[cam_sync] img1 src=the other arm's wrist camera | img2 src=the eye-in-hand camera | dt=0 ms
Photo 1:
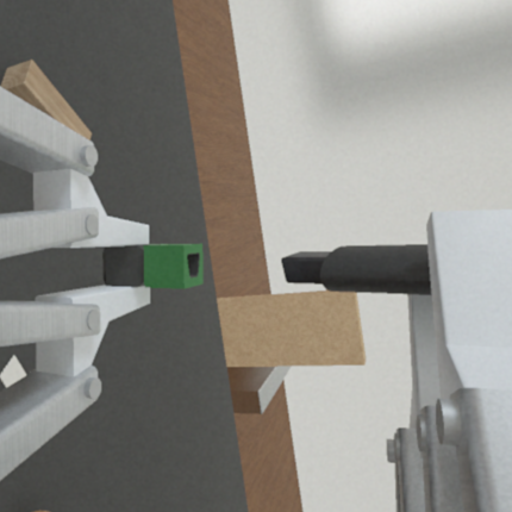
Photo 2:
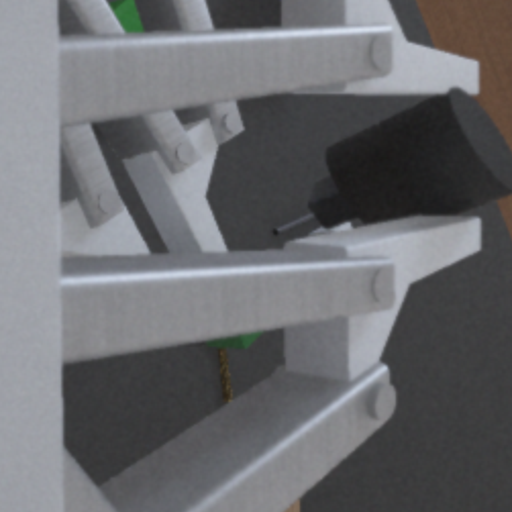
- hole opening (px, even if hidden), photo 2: (249, 302)
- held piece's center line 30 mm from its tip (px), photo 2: (447, 156)

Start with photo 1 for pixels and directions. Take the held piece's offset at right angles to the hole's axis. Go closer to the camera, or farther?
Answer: Farther.

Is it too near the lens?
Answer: Yes
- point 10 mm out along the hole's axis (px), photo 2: (286, 303)
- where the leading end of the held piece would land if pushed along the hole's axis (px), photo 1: (164, 266)
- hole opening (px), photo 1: (193, 265)
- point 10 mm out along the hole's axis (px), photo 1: (231, 265)

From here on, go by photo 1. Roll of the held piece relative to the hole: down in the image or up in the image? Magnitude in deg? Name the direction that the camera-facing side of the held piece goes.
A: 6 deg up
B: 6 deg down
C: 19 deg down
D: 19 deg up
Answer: B

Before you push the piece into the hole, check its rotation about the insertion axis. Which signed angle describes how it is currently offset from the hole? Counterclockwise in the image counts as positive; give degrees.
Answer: +6°
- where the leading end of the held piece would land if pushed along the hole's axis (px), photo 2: (215, 215)
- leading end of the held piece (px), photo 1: (291, 267)
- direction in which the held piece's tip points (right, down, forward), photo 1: [-0.75, 0.03, 0.66]

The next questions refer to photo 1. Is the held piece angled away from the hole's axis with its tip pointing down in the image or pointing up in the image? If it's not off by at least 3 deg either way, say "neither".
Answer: neither

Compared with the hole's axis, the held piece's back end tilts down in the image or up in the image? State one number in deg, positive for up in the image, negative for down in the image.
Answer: 0

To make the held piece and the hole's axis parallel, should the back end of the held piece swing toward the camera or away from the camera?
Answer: away

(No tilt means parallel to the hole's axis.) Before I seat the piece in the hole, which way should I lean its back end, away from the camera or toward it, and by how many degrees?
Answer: Away from the camera, by 15 degrees.
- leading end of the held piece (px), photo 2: (323, 209)
